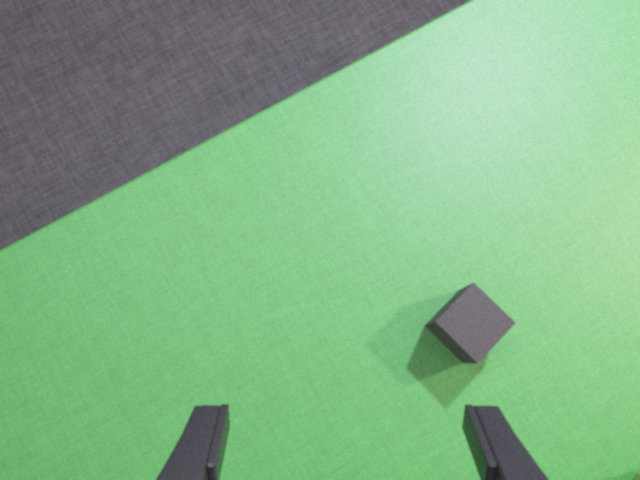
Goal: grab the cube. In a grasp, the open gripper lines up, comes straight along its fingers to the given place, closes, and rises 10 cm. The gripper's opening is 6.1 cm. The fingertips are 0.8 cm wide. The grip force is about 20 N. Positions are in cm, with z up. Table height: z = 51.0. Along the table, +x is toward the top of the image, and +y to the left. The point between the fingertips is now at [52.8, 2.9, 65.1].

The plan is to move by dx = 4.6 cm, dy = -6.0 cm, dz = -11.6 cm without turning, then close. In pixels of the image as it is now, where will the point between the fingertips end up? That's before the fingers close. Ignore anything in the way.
[455, 293]

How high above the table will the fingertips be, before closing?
2.4 cm

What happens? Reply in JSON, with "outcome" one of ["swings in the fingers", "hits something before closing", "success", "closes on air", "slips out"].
{"outcome": "slips out"}
